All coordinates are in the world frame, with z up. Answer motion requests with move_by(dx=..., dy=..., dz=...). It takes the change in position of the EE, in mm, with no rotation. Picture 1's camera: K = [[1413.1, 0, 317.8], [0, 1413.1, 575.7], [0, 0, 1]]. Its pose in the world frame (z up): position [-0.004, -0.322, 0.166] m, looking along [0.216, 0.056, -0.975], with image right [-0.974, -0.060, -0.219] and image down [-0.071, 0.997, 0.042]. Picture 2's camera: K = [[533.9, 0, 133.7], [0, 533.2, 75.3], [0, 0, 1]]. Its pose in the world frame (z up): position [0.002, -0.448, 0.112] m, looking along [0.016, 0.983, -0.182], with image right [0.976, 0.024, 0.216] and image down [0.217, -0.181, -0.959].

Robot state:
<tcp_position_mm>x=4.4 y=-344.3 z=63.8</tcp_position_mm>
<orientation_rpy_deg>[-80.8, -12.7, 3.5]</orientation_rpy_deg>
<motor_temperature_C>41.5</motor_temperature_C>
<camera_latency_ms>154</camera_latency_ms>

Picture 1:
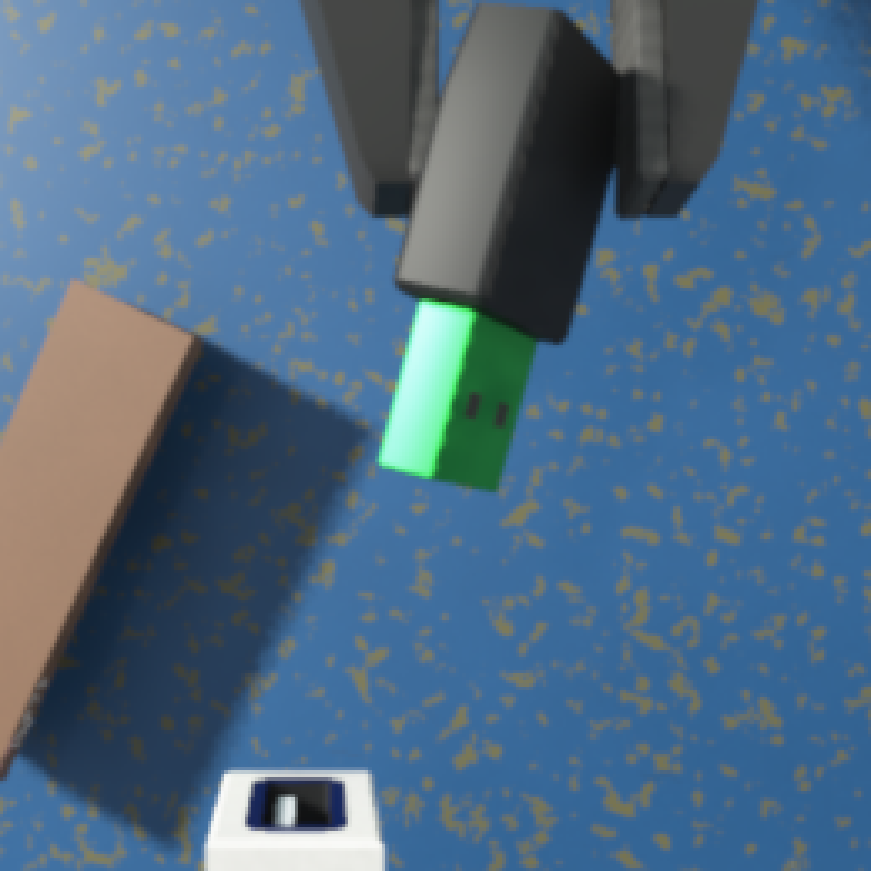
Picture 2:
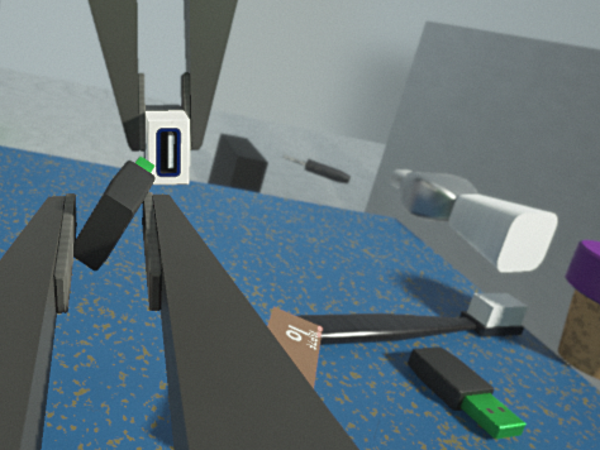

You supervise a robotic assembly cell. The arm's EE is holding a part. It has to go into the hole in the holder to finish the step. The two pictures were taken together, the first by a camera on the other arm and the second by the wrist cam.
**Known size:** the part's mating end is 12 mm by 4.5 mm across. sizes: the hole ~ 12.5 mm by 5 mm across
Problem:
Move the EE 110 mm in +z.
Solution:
move_by(dx=0.0, dy=0.0, dz=110.0)
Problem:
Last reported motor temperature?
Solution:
41.5 C
